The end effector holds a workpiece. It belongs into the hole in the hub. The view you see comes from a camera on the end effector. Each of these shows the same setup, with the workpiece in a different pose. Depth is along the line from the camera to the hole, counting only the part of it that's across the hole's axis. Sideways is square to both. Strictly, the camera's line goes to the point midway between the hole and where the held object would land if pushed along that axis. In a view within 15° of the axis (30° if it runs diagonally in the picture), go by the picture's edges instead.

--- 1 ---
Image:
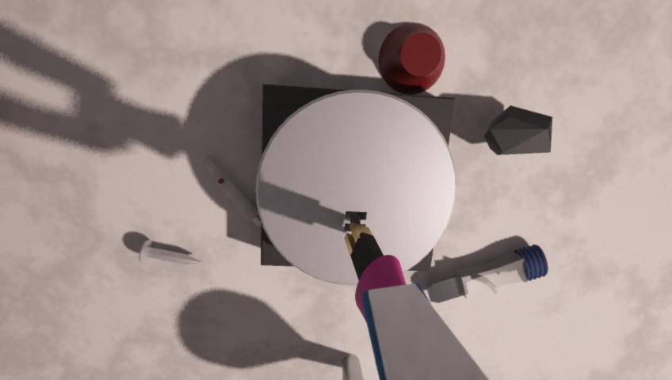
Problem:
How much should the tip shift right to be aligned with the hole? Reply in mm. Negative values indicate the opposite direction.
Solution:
+1
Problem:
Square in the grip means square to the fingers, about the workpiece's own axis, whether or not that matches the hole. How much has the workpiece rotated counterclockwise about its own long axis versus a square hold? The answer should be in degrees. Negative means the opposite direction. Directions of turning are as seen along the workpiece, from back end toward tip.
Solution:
-28
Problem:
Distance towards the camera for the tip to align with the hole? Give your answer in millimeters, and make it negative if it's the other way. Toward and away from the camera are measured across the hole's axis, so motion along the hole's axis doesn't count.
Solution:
+3
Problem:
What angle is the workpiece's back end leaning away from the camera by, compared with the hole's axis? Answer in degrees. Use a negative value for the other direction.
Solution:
+6
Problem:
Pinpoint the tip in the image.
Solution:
(356, 232)
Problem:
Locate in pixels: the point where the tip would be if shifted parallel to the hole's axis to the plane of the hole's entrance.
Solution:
(354, 227)

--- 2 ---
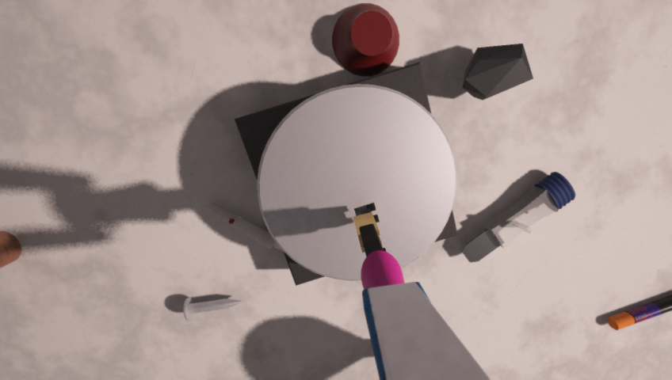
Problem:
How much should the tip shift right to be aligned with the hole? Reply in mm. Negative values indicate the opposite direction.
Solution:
+2
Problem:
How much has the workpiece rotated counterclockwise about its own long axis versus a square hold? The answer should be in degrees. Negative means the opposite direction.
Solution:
+7
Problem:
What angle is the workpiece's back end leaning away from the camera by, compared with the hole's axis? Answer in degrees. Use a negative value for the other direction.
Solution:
+8
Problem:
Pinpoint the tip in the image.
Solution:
(364, 222)
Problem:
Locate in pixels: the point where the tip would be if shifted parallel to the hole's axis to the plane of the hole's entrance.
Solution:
(361, 216)

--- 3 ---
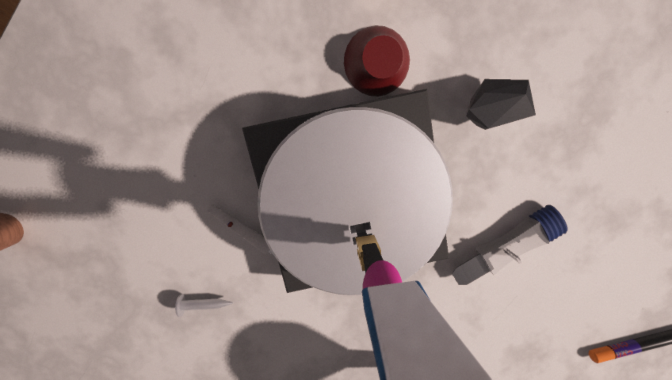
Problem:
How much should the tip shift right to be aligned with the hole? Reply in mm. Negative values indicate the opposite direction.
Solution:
0
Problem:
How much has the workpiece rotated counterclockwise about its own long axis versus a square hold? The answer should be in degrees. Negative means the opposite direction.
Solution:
0
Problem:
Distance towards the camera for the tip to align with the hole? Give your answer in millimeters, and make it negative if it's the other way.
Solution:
+2
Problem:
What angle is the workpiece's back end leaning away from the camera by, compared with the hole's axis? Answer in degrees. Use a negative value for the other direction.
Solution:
0
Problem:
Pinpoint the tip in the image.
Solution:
(365, 244)
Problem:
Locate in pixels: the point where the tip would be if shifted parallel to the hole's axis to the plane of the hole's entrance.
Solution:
(363, 237)

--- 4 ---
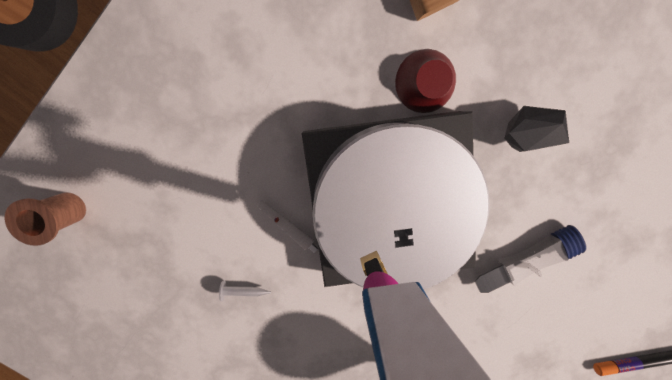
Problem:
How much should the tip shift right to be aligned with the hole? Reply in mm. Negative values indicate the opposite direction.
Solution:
+19
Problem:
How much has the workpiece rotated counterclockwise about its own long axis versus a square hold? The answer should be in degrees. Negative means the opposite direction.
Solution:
+18
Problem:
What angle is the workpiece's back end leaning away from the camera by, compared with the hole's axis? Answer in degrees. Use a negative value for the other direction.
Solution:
-7
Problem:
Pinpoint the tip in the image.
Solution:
(372, 262)
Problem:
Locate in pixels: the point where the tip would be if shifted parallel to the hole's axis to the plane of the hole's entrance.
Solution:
(365, 242)

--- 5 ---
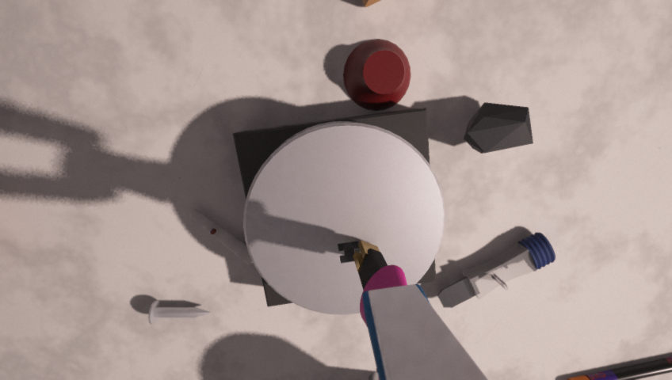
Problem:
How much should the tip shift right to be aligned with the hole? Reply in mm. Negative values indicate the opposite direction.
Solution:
-7
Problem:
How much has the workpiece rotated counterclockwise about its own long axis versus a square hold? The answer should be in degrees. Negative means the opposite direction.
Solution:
-30
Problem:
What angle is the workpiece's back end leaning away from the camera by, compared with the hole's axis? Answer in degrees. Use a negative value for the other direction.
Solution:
-3
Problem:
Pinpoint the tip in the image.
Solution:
(365, 250)
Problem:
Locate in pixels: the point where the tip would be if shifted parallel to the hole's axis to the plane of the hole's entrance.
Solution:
(364, 248)

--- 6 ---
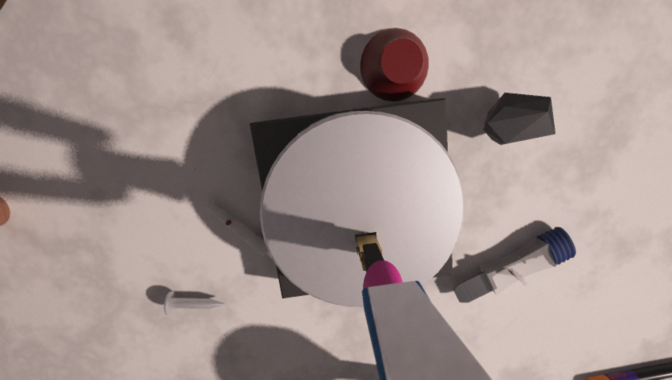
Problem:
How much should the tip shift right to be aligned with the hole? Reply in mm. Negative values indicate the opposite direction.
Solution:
0
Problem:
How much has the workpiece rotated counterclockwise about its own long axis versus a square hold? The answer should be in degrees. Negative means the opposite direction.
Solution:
0
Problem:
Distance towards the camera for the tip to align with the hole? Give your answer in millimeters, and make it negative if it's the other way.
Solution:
0
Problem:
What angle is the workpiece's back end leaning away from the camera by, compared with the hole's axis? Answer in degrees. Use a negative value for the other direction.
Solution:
0
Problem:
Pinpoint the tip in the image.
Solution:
(366, 244)
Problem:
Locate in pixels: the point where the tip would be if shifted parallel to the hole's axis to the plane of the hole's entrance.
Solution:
(366, 243)
